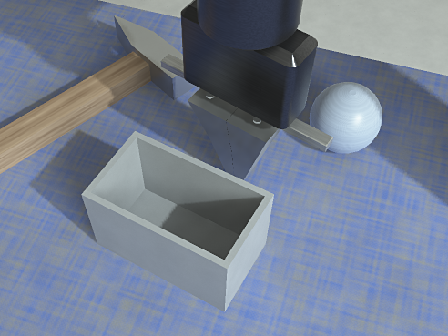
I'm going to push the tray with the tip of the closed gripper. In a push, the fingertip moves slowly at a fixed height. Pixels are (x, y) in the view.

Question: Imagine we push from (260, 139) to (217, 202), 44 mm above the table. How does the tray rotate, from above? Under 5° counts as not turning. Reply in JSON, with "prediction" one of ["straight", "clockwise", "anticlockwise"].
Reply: {"prediction": "clockwise"}
